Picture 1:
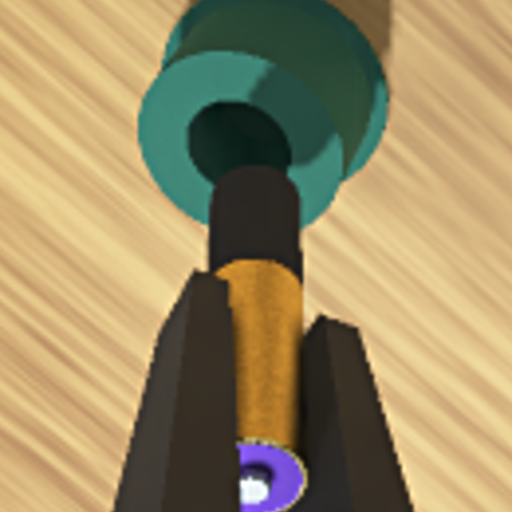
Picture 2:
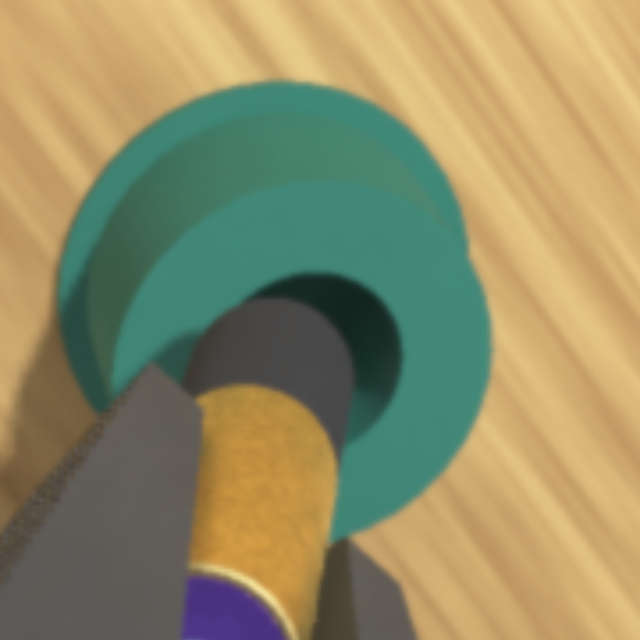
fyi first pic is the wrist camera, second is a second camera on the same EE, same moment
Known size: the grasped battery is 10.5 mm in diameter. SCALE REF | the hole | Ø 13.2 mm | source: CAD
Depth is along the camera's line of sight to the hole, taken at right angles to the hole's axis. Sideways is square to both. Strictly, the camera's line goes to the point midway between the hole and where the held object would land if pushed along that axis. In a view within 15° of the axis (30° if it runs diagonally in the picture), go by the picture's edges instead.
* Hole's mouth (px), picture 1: [238, 148]
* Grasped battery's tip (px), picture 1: [255, 200]
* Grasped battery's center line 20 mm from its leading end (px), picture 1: [253, 312]
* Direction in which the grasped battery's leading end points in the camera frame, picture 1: [0.02, -0.60, 0.80]
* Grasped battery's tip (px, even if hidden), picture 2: [271, 378]
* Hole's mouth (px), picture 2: [306, 366]
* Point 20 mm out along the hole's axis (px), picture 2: [373, 507]
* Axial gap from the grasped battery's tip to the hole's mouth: 0.0076 m
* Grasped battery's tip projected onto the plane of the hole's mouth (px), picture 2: [249, 329]
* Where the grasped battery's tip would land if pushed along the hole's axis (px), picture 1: [274, 167]

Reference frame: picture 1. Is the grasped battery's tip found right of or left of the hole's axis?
Right

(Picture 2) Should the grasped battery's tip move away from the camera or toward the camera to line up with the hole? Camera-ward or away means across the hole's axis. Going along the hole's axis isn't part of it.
Away

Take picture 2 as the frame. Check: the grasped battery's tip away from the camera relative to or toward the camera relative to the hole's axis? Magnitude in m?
0.0042 m toward
